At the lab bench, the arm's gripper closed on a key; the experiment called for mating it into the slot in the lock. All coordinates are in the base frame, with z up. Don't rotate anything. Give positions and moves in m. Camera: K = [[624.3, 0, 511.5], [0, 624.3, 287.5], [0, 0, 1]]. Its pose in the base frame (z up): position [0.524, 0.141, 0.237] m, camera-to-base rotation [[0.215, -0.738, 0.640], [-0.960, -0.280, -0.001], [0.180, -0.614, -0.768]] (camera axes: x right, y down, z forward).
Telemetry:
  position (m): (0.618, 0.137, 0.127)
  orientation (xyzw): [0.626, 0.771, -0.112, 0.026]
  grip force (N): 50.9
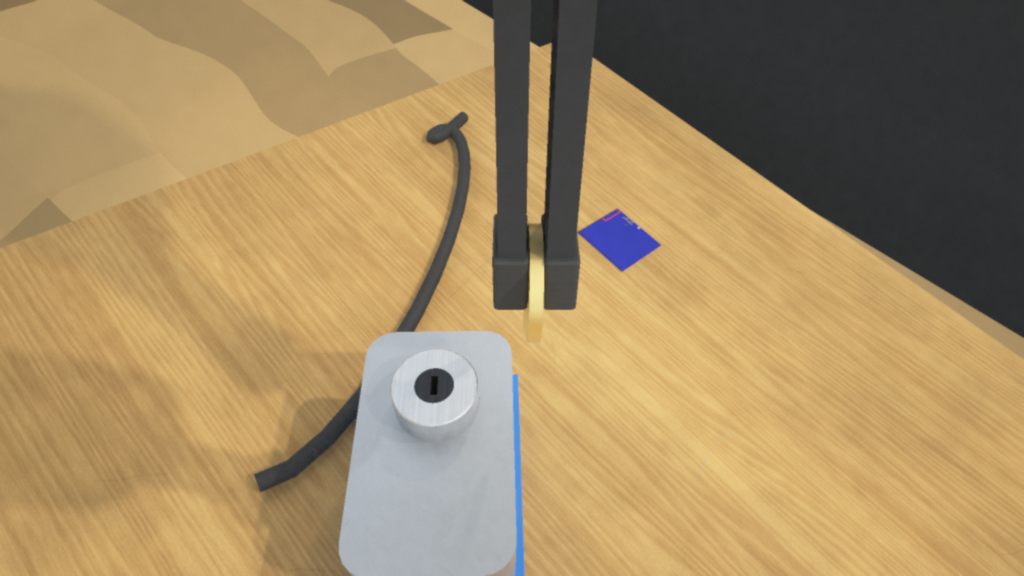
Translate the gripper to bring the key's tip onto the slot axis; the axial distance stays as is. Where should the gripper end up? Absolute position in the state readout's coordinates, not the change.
(0.602, 0.162, 0.122)
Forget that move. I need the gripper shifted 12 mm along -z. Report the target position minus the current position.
(0.000, 0.000, -0.012)
